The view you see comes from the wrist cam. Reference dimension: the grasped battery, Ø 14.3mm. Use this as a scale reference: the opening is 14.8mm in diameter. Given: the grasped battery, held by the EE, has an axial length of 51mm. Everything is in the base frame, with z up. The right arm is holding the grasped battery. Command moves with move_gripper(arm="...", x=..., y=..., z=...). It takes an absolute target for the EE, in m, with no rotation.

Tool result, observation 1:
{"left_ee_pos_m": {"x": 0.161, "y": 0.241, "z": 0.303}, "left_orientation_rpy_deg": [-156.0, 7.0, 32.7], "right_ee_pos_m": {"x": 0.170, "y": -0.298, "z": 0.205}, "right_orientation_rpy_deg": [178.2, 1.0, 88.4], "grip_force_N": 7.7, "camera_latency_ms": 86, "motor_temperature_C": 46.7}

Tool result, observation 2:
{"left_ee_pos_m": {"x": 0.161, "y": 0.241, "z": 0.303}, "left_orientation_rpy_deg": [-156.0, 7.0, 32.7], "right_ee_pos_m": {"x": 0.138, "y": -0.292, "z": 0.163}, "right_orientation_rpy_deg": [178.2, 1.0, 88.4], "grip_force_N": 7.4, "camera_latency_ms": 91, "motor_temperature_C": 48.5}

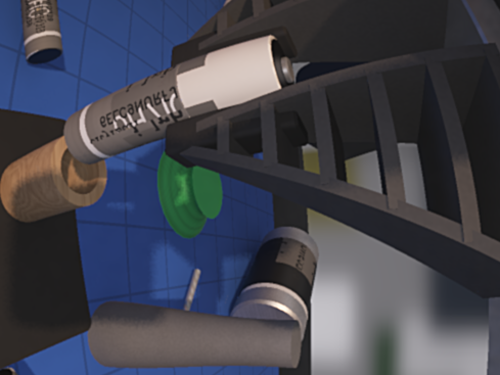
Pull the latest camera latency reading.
91 ms

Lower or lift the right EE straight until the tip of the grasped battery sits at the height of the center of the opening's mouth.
move_gripper(arm="right", x=0.138, y=-0.292, z=0.154)
